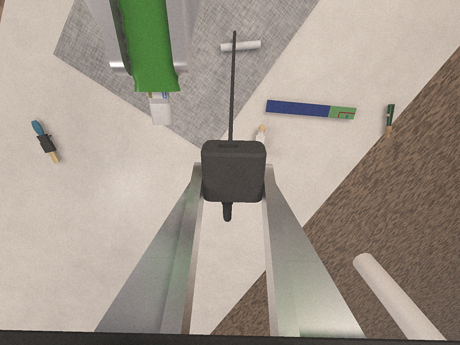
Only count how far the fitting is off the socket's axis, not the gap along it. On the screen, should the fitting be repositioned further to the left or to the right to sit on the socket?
It should be repositioned further to the right.

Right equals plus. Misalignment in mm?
-23.7 mm

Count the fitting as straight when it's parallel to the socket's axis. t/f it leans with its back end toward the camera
false

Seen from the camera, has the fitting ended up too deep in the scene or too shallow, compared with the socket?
Too deep

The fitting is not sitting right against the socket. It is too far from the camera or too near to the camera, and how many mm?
Too far from the camera, by 7.5 mm.
